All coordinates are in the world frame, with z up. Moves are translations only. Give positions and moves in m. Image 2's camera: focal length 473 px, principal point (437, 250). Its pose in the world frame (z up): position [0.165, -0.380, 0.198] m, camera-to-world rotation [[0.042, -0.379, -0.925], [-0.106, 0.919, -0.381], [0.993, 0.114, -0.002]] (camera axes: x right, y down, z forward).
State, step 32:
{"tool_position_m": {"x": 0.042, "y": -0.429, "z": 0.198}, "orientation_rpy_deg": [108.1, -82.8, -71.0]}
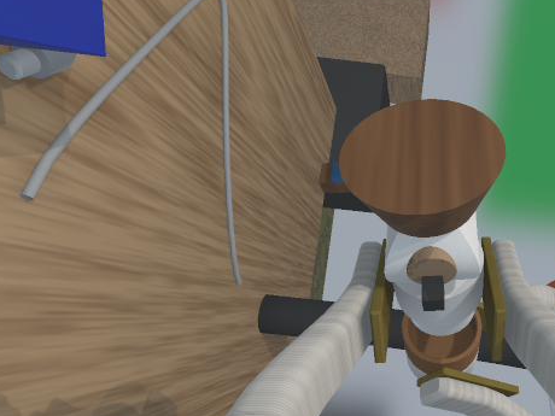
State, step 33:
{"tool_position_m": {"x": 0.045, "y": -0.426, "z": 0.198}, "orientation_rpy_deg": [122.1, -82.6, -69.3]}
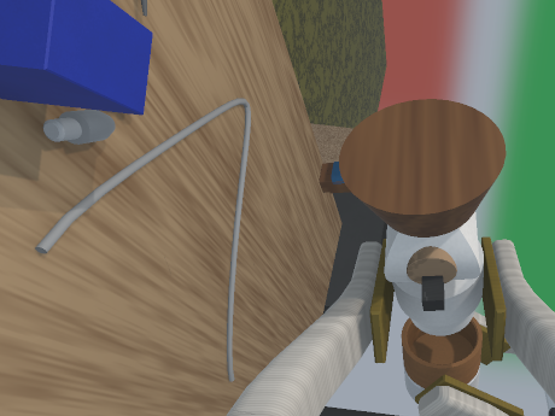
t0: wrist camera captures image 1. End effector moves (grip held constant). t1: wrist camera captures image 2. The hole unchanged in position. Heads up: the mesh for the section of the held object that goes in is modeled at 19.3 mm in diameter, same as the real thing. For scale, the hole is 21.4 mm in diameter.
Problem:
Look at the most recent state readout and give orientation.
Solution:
[122.1, -82.6, -69.3]
